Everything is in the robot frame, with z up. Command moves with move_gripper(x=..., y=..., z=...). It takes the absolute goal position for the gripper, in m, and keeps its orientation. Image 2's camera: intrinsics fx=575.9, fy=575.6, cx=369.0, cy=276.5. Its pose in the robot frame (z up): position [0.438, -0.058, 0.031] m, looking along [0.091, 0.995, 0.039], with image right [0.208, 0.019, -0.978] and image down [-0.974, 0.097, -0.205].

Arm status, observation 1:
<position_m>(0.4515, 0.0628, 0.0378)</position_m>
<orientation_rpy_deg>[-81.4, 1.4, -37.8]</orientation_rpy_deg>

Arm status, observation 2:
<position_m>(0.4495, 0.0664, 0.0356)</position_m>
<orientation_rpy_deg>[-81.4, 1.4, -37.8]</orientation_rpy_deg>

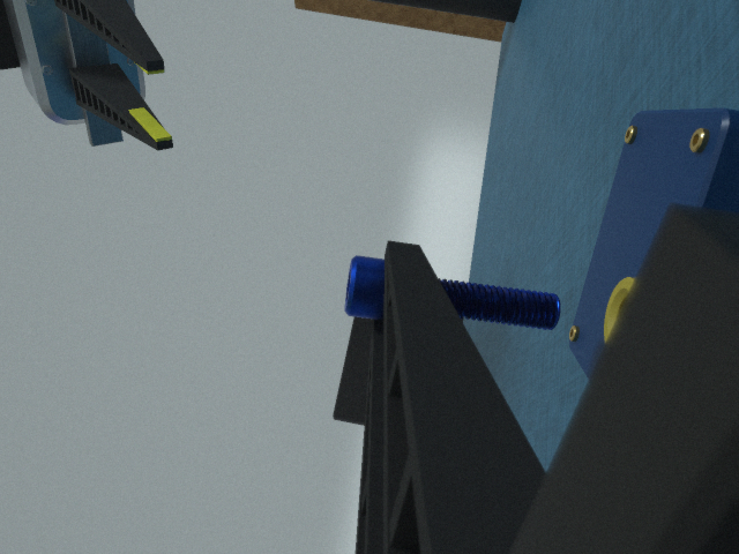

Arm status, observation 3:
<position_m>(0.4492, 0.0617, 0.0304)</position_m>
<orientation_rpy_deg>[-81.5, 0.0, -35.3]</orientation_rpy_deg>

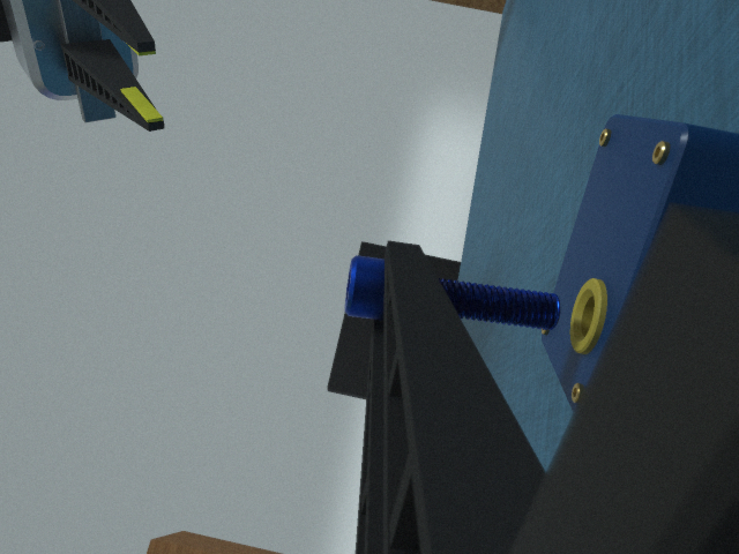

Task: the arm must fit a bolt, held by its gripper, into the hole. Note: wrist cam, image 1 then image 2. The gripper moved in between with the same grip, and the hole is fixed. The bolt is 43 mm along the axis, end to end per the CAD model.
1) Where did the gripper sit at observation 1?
(0.4515, 0.0628, 0.0378)

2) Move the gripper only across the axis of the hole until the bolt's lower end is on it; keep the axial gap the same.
move_gripper(x=0.4498, y=0.0607, z=0.0304)

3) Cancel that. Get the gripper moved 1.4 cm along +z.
move_gripper(x=0.4492, y=0.0617, z=0.0444)
